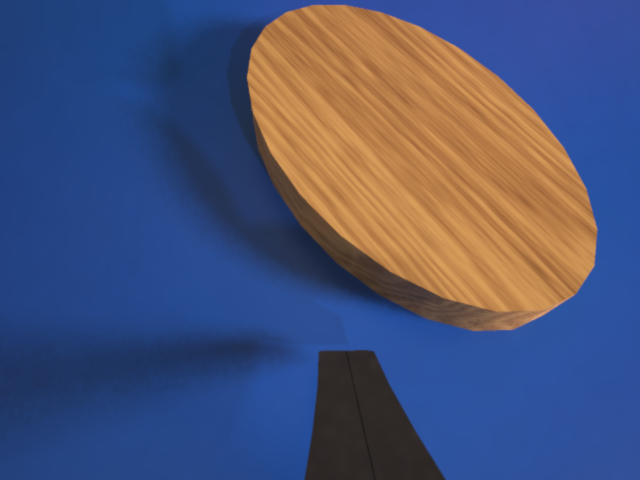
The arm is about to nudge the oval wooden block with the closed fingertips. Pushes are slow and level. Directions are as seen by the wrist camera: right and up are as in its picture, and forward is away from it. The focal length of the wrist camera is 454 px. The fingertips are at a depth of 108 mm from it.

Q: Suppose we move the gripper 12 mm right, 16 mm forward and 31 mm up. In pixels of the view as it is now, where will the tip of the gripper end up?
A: [386, 228]

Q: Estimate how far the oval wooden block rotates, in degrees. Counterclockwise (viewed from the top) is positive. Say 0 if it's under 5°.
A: 0

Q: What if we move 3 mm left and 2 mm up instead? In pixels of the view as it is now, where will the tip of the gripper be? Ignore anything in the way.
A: [333, 351]

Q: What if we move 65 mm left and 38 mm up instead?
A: [72, 197]
